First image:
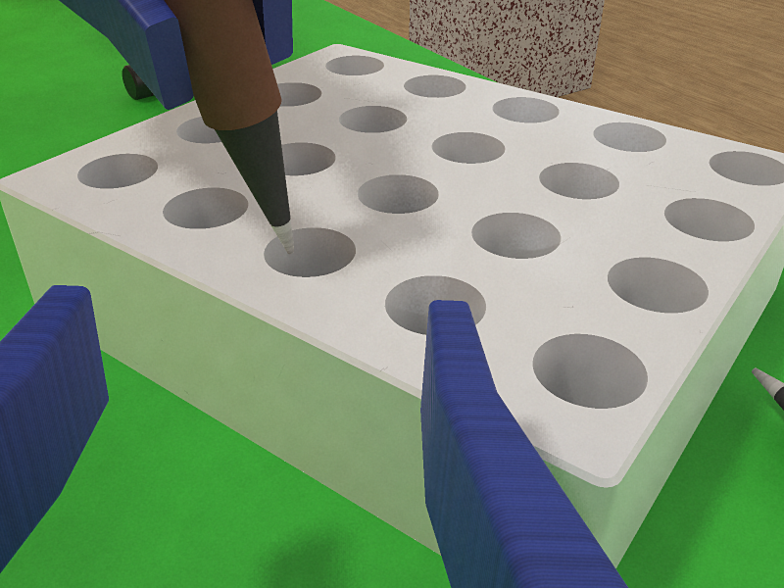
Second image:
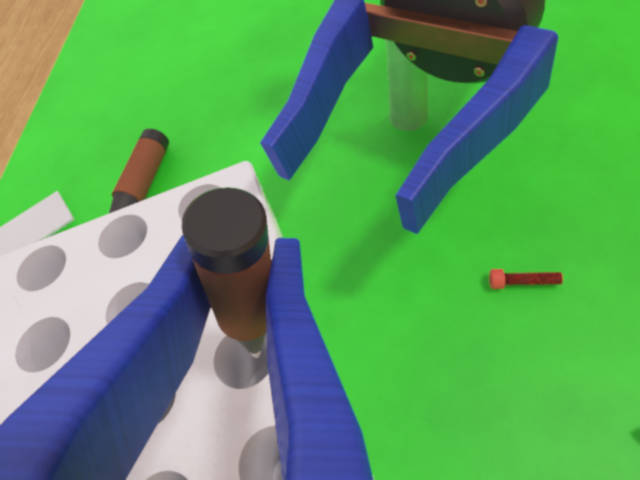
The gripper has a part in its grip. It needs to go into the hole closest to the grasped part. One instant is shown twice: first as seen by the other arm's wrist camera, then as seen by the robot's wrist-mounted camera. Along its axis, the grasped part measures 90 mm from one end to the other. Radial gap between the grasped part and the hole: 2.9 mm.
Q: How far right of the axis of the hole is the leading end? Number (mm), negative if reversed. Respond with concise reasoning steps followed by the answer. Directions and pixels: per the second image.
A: Leading end at (256, 355), hole at (244, 356)
Gap along the axis ≈ 1.4 mm
Pushed straight in, it lands at (257, 356)
Its miss has a component of 13.6 px right
Scale that way ≈ 2.62 px/mm
Offset = 13.6 / 2.62 = 5.2 mm
Answer: 5.2
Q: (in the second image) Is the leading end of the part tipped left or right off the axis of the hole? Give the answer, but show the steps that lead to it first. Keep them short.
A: Leading end at (256, 355)
50 mm back along its center line: (243, 298)
If it were straight, that would be at (206, 298)
The difference has a component of 35.6 px right
At about 3.46 px/mm, that's 35.6 / 3.46 = 10.3 mm
Its back end leans asin(10.3 / 50) = 12° that way, so its leading end points left
Answer: left
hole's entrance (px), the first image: (310, 251)
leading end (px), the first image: (290, 252)
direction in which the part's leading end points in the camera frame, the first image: [0.17, 0.73, 0.66]
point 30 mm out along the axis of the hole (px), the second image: (215, 326)
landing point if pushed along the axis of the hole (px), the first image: (291, 256)
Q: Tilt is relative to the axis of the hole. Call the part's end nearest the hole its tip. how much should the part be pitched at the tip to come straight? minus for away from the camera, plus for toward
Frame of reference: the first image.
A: +5°
